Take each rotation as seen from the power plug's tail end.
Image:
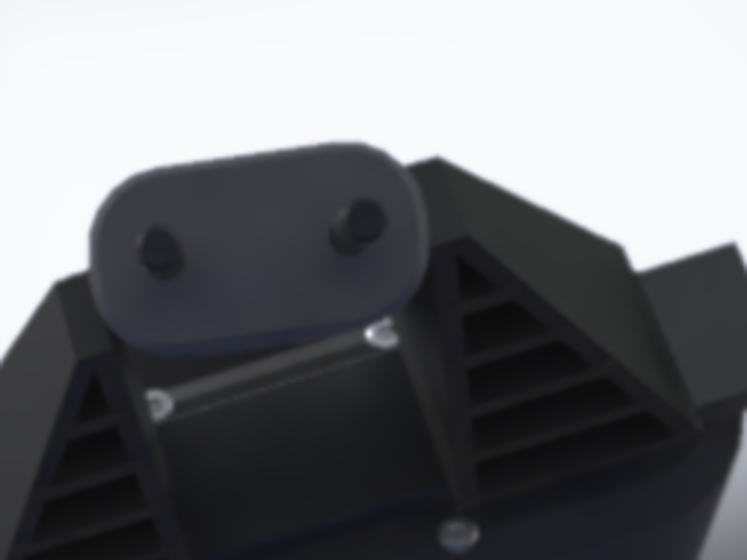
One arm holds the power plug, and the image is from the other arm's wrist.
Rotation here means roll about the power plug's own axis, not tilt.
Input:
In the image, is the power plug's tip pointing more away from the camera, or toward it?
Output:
toward
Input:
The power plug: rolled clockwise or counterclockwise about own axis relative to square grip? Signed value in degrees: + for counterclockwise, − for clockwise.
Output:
10
